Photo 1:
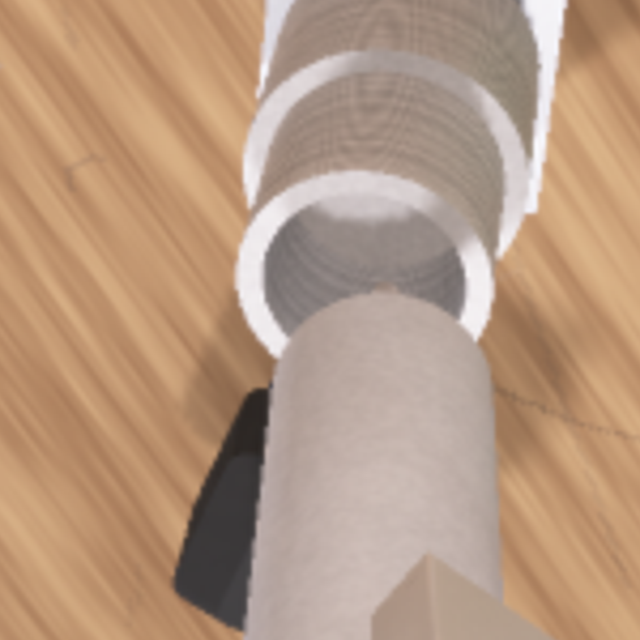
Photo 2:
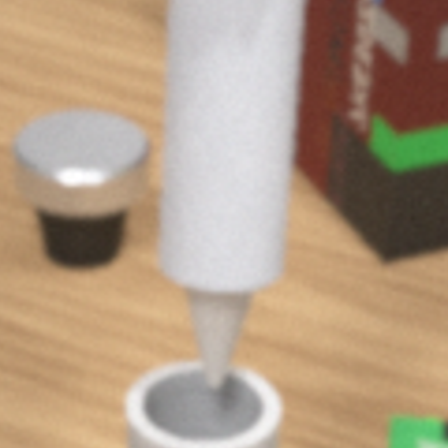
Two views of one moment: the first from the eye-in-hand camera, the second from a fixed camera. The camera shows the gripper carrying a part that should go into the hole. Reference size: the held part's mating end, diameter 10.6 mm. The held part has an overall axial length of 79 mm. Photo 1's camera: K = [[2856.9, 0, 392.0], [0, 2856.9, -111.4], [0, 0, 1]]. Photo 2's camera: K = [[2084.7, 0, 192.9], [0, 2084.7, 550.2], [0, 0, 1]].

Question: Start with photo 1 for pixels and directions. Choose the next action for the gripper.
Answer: Swing the part's tail end 4° left and 7° away from the camera, pivoting on its leading end. Then push it straight in.
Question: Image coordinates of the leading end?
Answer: (385,293)
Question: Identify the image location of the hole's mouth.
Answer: (364,283)
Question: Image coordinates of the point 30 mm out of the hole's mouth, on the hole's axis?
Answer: (319,506)
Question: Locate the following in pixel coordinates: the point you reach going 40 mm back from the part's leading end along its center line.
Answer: (377,551)
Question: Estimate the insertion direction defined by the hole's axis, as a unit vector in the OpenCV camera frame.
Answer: [0.10, -0.40, 0.91]
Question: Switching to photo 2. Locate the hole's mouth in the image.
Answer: (203,405)
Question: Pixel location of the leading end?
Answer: (214,383)
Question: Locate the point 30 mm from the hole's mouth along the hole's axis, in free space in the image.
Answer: (210,211)
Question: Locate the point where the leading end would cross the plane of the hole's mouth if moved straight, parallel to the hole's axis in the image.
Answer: (213,398)
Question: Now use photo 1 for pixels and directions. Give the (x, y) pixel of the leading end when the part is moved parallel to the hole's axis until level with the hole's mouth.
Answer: (388,277)
